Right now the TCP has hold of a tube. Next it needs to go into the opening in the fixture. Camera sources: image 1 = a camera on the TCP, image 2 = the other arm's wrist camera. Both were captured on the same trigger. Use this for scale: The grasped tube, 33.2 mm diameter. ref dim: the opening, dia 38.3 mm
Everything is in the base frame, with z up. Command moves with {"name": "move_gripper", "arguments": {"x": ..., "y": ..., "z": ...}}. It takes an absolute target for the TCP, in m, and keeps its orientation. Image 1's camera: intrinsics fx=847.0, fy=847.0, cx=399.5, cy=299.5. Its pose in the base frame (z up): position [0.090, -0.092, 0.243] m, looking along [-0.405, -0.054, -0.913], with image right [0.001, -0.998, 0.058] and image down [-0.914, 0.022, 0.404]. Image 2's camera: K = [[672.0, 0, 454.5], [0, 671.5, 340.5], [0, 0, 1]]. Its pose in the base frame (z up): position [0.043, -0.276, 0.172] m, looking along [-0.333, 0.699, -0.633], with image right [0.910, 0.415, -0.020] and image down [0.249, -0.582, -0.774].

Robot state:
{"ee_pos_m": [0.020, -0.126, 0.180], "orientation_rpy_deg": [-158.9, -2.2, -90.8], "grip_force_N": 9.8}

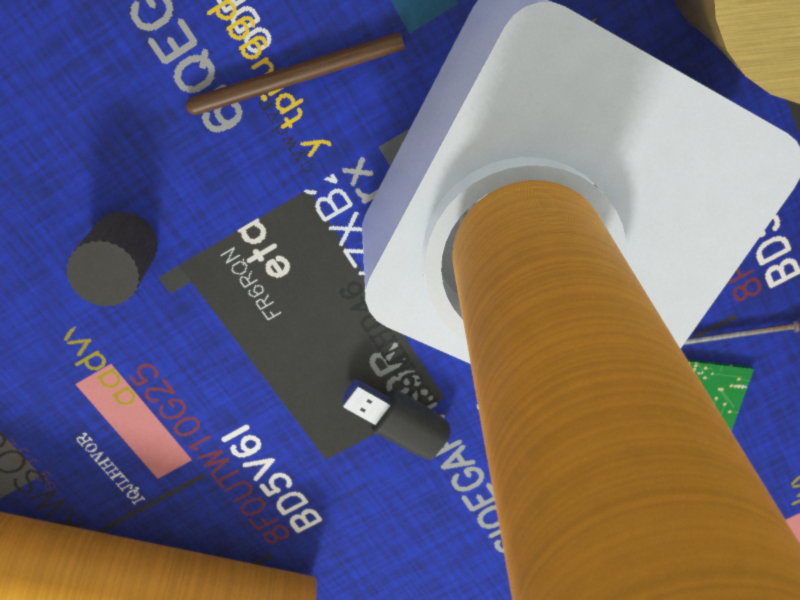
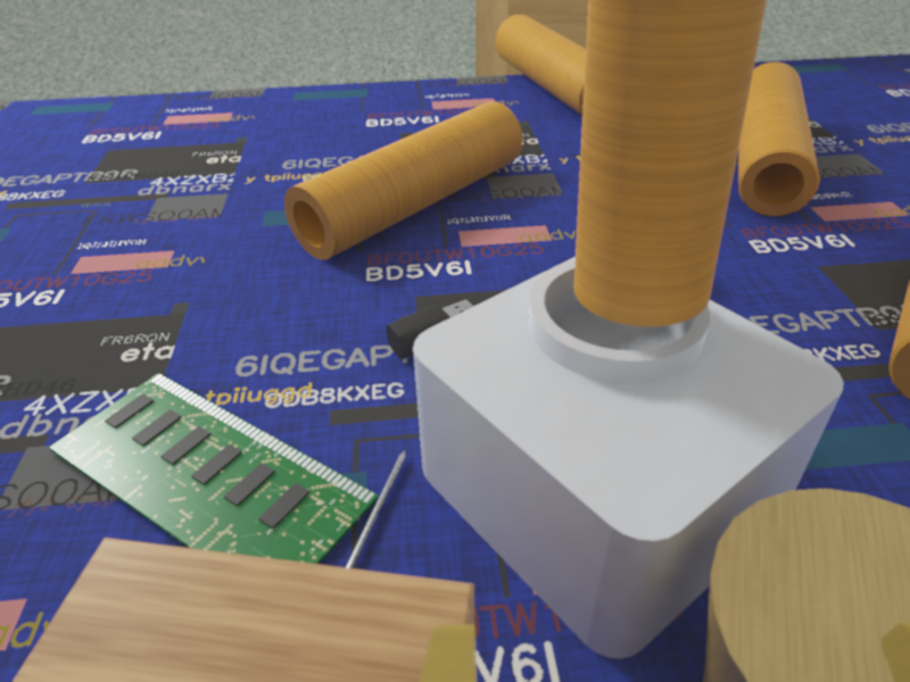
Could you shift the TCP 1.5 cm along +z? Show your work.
Now at [0.020, -0.126, 0.180]
Move by [0.000, 0.000, 0.015]
x: 0.020 + 0.000 = 0.020
y: -0.126 + 0.000 = -0.126
z: 0.180 + 0.015 = 0.195
Answer: {"name": "move_gripper", "arguments": {"x": 0.020, "y": -0.126, "z": 0.195}}
